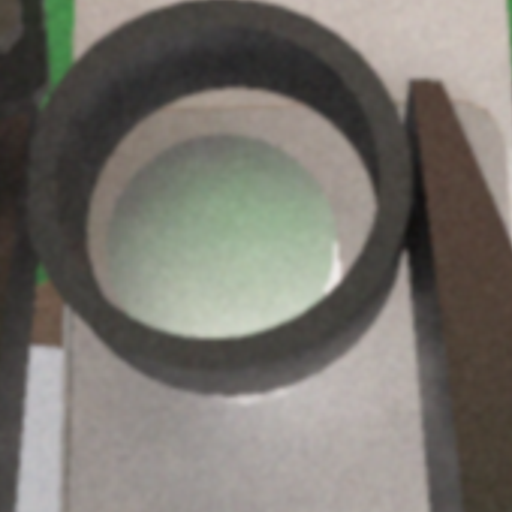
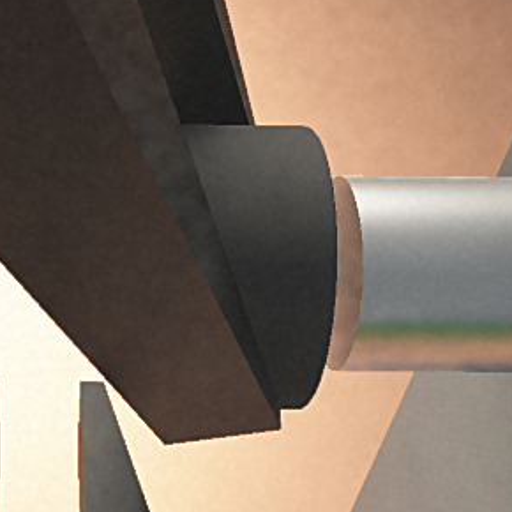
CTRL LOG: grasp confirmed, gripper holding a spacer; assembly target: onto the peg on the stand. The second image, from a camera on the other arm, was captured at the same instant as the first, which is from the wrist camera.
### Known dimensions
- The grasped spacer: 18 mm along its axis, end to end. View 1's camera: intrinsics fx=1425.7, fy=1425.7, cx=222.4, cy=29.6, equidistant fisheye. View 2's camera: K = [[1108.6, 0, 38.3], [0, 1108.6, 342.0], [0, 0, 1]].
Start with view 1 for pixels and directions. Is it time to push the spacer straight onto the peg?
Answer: Yes. It's lined up and straight, so push it straight on.
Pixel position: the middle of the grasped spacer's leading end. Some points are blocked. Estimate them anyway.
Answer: (231, 225)
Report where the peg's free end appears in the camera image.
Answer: (220, 243)
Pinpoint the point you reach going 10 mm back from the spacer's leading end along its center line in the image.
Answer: (222, 199)
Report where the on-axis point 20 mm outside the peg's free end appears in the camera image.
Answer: (200, 191)
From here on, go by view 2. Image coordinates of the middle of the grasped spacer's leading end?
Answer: (299, 269)
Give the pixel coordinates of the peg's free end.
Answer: (334, 274)
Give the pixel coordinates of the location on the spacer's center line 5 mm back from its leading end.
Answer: (261, 268)
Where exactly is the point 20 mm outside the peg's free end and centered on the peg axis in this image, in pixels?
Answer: (180, 273)
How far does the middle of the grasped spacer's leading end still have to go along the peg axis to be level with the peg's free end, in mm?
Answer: 4.1 mm
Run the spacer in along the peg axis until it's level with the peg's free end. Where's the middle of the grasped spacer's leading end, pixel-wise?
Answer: (331, 269)
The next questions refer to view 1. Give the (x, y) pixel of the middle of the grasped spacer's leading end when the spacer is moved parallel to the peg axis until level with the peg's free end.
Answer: (234, 235)
